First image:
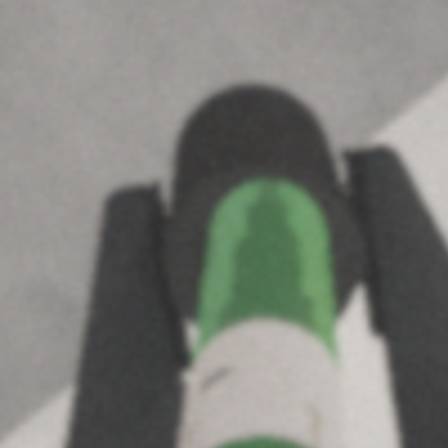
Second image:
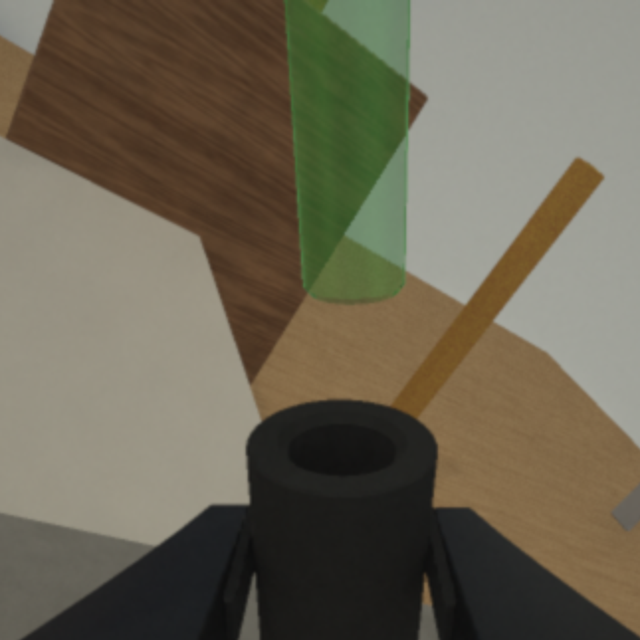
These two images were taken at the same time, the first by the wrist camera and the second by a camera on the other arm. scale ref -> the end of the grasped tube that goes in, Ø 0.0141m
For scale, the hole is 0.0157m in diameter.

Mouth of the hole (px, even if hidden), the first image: (264, 260)
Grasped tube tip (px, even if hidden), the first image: (268, 234)
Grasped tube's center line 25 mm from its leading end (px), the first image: (267, 300)
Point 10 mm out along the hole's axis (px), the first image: (267, 282)
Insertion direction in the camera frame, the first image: [-0.06, -0.37, 0.93]
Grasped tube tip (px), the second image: (354, 289)
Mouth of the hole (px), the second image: (342, 440)
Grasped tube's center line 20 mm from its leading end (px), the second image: (350, 128)
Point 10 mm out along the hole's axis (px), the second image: (343, 376)
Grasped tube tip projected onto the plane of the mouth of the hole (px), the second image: (351, 412)
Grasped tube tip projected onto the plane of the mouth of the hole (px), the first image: (263, 196)
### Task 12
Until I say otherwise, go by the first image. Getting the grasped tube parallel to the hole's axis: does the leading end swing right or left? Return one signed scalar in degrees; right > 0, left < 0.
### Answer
-3
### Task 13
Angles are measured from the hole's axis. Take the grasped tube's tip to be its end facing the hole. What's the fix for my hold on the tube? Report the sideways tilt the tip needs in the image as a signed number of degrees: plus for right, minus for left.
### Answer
-3°
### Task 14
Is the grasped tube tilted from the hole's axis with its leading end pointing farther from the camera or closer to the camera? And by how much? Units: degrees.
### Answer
1 deg closer
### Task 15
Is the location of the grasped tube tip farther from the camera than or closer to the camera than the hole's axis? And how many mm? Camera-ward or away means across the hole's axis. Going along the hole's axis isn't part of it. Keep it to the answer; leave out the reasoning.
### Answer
8.9 mm closer
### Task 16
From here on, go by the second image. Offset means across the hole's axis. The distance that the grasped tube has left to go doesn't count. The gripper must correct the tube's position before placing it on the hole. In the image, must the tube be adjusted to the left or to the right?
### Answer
To the left
